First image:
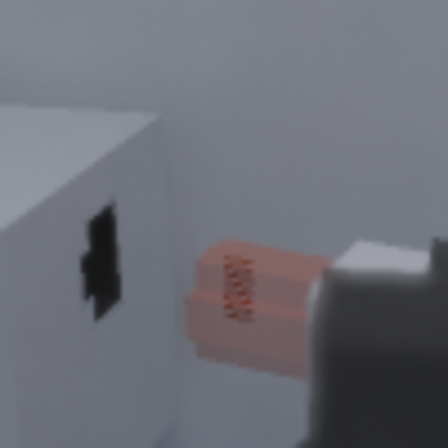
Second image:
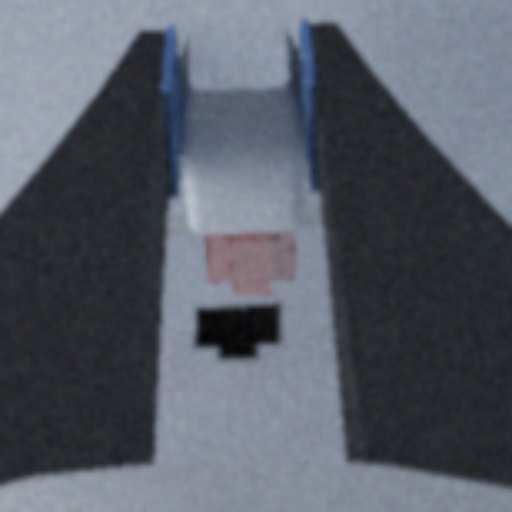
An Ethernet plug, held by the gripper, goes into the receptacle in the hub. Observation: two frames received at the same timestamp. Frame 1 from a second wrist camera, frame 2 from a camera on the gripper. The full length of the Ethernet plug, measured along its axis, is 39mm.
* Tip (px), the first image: (207, 297)
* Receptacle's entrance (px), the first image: (104, 261)
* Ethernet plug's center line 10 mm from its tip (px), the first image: (290, 313)
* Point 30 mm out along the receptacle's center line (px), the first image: (362, 282)
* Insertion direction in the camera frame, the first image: [-0.97, -0.05, 0.24]
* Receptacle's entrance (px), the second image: (238, 325)
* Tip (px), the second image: (252, 262)
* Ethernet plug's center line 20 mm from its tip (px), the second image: (245, 162)
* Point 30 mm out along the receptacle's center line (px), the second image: (211, 166)
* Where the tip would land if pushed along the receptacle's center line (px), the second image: (261, 323)
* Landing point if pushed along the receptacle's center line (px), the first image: (107, 288)
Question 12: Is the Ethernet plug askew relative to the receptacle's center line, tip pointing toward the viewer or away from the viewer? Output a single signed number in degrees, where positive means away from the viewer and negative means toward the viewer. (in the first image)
3
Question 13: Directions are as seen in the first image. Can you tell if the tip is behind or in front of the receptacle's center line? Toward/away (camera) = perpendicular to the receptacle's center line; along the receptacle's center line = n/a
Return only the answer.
Behind
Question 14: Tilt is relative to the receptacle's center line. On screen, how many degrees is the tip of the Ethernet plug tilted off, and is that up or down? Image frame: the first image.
6°, up
